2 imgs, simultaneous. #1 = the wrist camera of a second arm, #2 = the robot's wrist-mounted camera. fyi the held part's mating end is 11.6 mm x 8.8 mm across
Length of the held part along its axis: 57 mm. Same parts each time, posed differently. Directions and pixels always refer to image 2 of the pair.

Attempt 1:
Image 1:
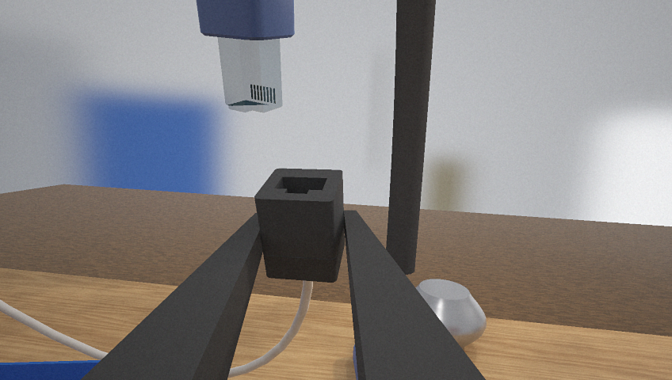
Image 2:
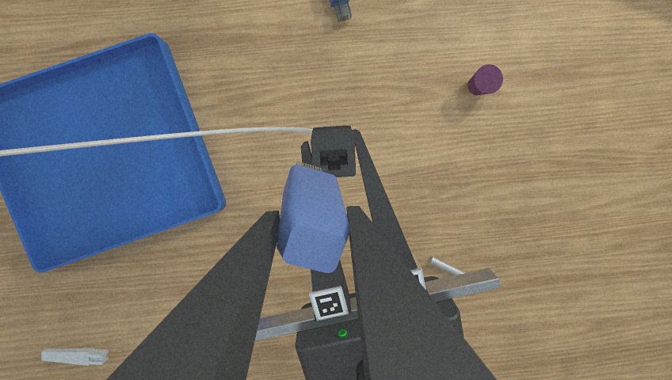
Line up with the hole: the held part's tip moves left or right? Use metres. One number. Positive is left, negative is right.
-0.0098
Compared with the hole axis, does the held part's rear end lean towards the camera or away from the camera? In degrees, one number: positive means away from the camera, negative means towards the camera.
1
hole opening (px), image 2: [333, 157]
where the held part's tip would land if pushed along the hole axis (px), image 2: [311, 158]
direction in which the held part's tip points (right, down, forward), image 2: [-0.09, -0.38, 0.92]

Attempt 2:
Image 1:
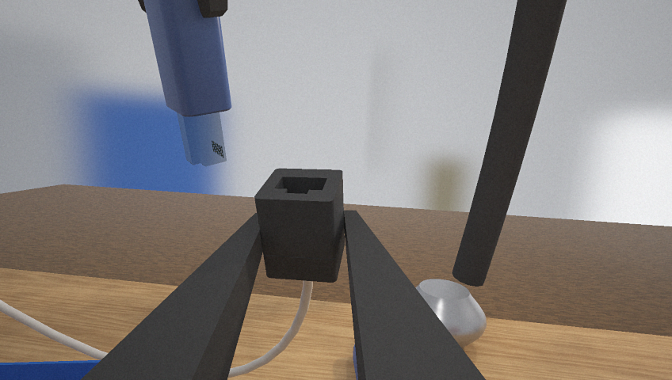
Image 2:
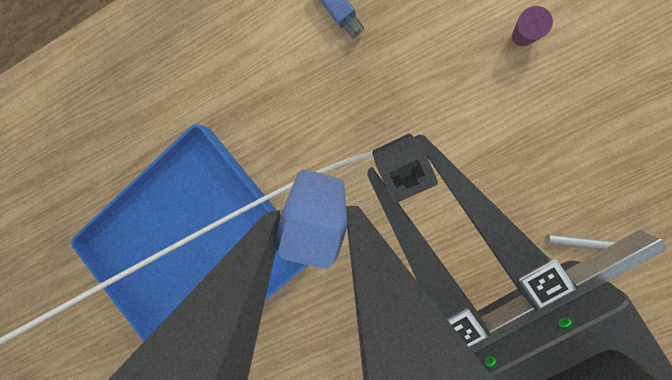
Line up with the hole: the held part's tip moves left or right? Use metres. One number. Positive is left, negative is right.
-0.0339
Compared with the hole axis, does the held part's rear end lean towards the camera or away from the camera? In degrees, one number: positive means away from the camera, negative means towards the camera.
-1
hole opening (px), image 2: [407, 174]
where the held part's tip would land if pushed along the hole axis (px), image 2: [319, 179]
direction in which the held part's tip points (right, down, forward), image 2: [0.01, -0.30, 0.95]
